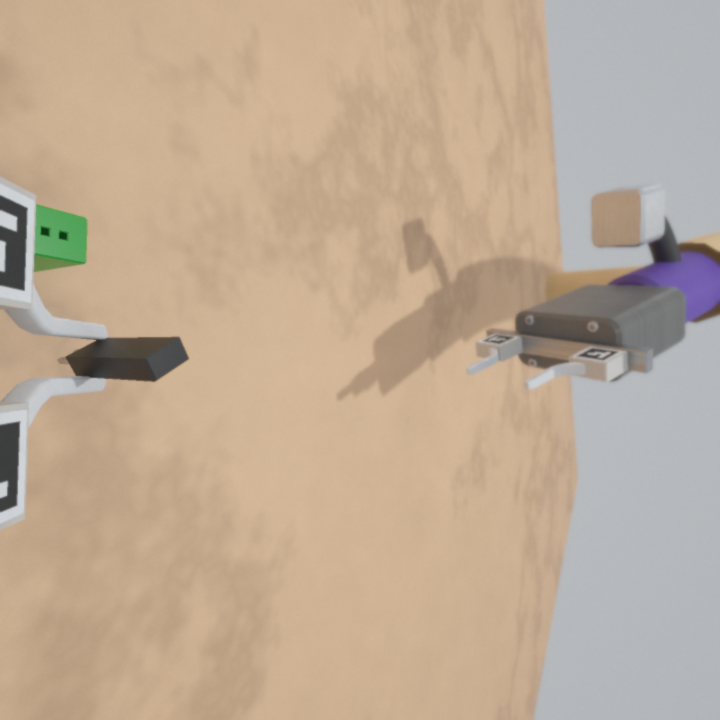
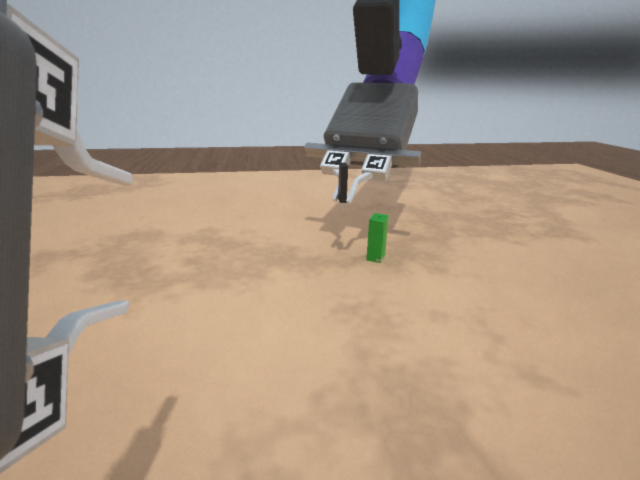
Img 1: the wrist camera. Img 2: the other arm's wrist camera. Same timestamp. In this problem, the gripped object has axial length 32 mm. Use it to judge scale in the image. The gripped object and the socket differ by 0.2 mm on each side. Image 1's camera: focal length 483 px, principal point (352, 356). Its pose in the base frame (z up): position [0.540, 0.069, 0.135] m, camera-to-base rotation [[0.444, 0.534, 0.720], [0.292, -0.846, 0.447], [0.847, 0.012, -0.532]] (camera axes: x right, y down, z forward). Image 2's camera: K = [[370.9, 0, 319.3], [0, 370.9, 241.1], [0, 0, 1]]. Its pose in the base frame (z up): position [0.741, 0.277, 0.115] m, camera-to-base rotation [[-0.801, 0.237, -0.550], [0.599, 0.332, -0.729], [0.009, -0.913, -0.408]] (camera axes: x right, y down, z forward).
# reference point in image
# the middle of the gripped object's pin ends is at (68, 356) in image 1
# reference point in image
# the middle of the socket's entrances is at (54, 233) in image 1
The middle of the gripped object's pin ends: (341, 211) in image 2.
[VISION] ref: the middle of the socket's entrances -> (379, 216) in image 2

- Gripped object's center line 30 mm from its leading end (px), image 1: (160, 358)
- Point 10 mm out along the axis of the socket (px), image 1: (81, 227)
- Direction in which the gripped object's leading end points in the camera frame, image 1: [-0.85, -0.01, 0.53]
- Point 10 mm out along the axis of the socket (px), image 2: (380, 202)
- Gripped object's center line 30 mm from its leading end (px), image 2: (343, 167)
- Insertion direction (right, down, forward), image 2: [-0.01, 0.91, 0.41]
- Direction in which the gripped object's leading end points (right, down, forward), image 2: [-0.01, 0.91, 0.41]
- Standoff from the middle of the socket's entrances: 1.1 mm
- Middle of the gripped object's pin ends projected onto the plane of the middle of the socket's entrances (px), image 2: (341, 213)
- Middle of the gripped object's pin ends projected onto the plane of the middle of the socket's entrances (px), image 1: (65, 356)
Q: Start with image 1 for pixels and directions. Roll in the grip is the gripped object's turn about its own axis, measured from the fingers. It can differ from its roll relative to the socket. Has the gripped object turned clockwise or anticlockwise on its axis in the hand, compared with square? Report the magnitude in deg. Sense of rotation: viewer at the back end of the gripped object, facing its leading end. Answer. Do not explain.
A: Anticlockwise, 30°
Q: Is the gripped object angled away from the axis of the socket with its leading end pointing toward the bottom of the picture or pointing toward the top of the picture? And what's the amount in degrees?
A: 0°
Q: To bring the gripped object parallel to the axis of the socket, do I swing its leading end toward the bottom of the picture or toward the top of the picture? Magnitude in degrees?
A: 0°
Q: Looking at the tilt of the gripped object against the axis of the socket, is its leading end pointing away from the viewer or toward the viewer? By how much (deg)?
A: 0°
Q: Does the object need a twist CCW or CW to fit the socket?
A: It needs a 30° twist CW.
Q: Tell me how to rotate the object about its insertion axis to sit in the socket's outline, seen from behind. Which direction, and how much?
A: Clockwise, 30 degrees
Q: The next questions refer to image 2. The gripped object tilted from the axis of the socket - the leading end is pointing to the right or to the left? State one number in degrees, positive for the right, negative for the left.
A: 0
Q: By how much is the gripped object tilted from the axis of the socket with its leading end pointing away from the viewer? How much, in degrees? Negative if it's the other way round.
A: 0
